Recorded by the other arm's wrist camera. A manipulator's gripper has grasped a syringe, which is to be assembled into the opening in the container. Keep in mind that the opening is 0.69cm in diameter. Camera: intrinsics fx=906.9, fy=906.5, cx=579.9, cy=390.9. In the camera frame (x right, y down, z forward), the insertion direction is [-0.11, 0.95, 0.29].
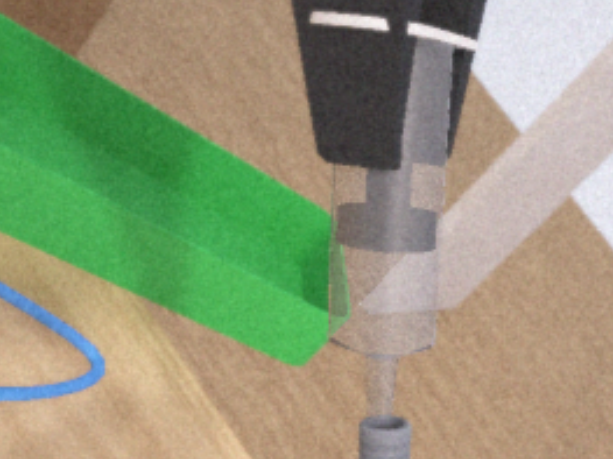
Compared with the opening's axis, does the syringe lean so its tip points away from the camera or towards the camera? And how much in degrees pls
0°
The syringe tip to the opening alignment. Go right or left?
Right
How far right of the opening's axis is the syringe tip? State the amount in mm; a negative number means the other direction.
-1.3
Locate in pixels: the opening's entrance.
(385, 422)
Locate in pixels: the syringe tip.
(378, 415)
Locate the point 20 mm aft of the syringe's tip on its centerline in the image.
(383, 309)
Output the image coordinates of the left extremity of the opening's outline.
(366, 422)
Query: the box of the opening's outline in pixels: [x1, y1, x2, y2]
[366, 416, 404, 429]
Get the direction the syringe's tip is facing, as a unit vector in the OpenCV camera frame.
[-0.11, 0.95, 0.29]
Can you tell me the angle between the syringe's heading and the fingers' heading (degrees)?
0°
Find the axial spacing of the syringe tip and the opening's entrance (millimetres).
1.0 mm
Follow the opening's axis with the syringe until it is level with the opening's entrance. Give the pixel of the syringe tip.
(378, 420)
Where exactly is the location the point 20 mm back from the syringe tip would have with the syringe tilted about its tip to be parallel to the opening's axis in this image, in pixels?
(383, 309)
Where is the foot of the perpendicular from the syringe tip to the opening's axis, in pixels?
(386, 417)
